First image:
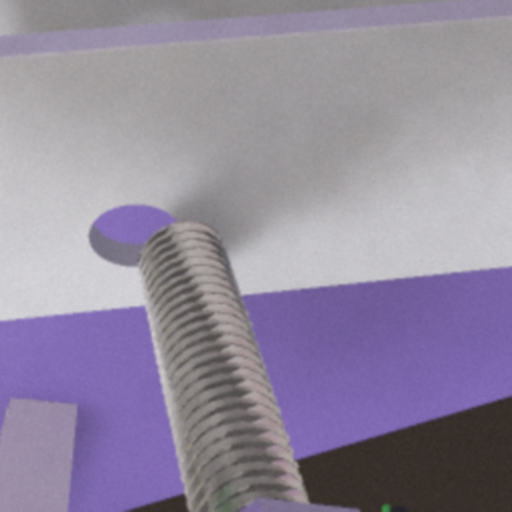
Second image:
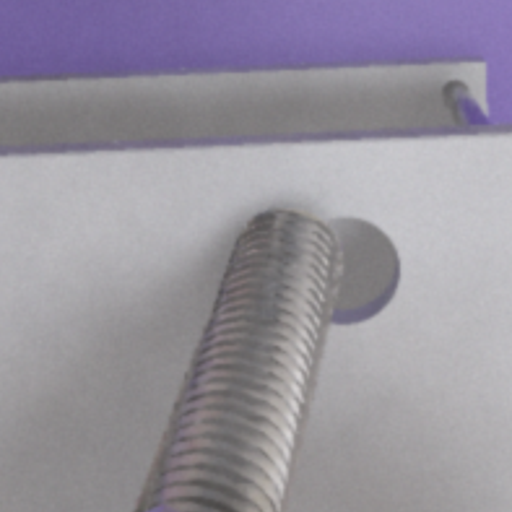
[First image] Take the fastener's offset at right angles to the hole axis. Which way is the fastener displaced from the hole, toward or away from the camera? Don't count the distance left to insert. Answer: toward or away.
away
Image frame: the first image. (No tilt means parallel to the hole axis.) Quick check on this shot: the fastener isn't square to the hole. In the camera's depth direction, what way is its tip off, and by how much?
Away from the camera, 13°
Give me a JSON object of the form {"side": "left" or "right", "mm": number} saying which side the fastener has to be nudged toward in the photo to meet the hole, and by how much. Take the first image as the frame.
{"side": "left", "mm": 8.1}
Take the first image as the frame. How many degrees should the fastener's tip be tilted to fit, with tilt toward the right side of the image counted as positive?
9°
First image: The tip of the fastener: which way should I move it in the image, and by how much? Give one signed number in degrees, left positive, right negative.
-9°
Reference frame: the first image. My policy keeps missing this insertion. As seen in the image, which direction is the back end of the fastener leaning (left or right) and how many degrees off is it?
Right, 9 degrees
